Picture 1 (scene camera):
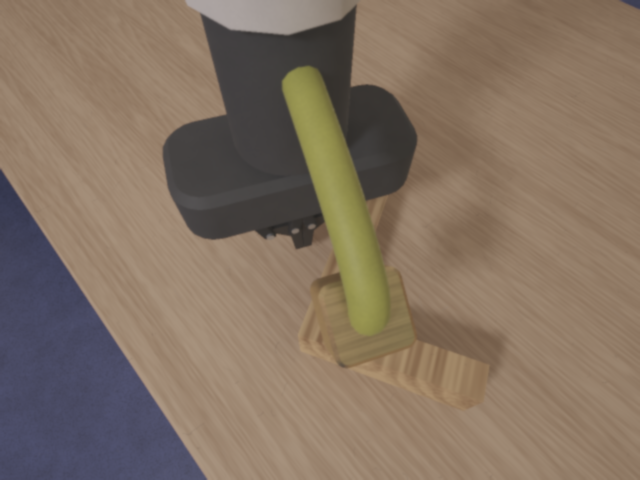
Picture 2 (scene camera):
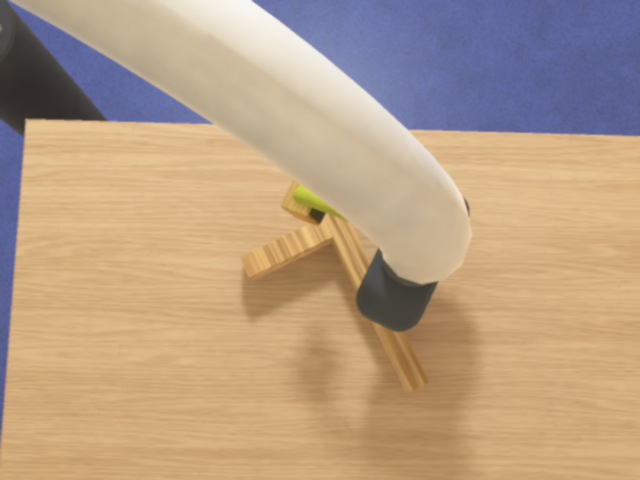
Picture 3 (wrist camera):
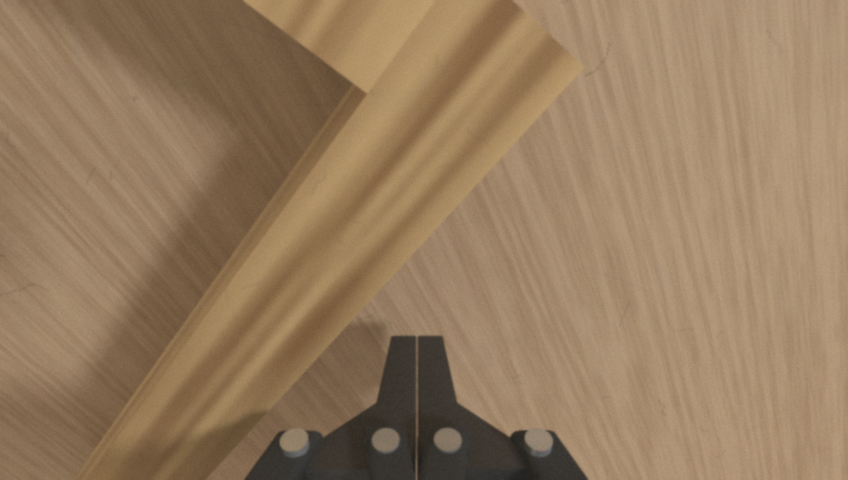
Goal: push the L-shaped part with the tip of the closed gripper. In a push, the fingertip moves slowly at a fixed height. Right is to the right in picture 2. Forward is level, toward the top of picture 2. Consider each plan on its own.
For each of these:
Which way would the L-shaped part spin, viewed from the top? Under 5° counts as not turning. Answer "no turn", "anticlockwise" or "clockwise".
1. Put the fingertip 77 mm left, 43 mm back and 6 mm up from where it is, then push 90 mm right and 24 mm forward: anticlockwise
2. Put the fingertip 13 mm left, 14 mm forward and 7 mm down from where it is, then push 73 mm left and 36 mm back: anticlockwise
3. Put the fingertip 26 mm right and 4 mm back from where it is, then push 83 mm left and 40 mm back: clockwise
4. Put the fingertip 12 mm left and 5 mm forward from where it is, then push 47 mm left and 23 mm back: no turn
